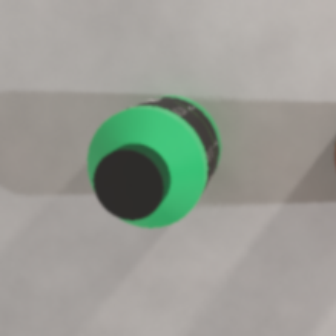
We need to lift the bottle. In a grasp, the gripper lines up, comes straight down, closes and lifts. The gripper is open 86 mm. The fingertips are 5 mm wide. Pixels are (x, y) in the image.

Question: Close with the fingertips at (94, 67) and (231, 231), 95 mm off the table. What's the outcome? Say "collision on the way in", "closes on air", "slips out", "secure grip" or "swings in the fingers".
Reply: slips out
